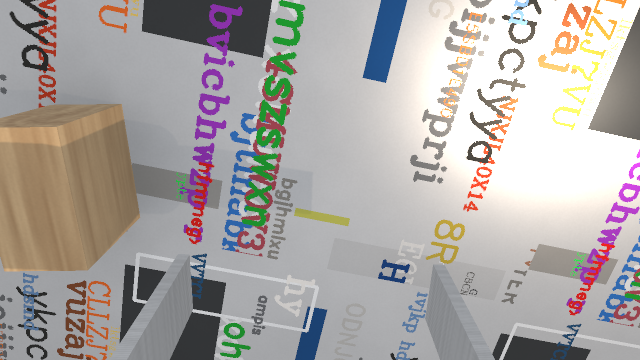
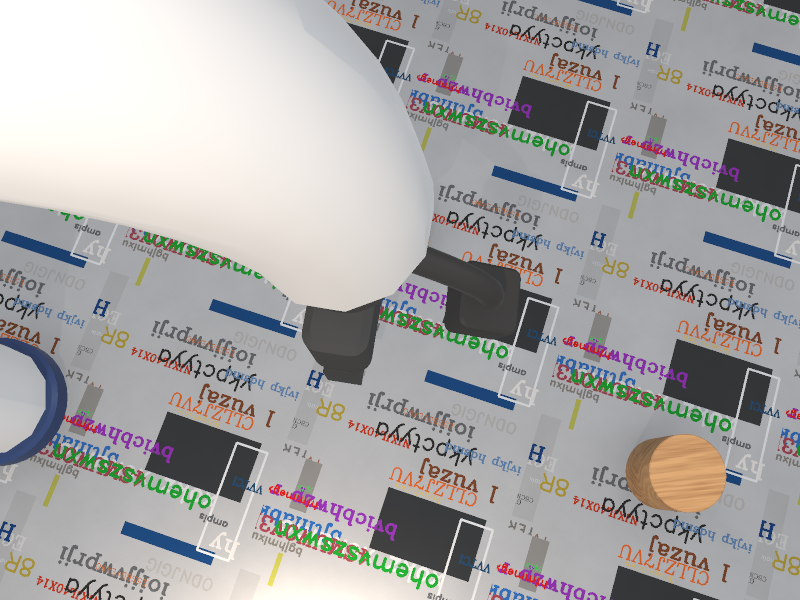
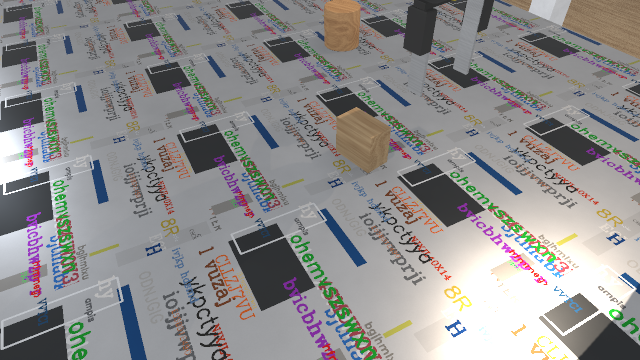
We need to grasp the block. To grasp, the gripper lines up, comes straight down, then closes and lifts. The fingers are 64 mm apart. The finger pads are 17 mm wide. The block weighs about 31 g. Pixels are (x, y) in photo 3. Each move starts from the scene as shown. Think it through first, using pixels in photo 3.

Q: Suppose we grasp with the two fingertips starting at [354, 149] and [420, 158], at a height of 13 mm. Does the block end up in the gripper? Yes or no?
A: Way in: a finger hits the block at [355, 121].
Answer: No

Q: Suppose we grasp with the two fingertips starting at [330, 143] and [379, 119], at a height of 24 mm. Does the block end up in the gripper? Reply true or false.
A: Way in: clear.
The fingers overlap it by 17 mm from their tips.
Width at the pads: 26 mm
Once gripped, the pads press on it head-on.
Weight: about 31 g
Center of mass: [362, 139], 12 mm horizontally from the middle of where it's gripped
The pads can hold that.
Answer: true

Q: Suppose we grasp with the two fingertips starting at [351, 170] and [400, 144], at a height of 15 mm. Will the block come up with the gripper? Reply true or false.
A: Way in: clear.
The fingers overlap it by 27 mm from their tips.
Width at the pads: 26 mm
Once gripped, the pads press on it head-on.
Weight: about 31 g
Center of mass: [362, 139], 21 mm horizontally from the middle of where it's gripped
The pads can hold that.
Answer: true

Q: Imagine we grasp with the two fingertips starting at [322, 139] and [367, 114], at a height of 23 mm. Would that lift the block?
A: Way in: clear.
The fingers overlap it by 18 mm from their tips.
Width at the pads: 26 mm
Once gripped, the pads press on it head-on.
Weight: about 31 g
Center of mass: [362, 139], 21 mm horizontally from the middle of where it's gripped
The pads can hold that.
Answer: Yes.

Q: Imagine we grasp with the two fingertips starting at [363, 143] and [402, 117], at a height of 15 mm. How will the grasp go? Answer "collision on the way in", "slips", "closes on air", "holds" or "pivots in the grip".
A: Way in: a finger hits the block at [357, 119].
Answer: collision on the way in

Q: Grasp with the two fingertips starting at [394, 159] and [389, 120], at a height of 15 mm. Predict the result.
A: Way in: clear.
The fingers overlap it by 26 mm from their tips.
They only catch its edge, so the first finger pushes it aside.
Answer: A finger catches its edge, and pushes it aside.
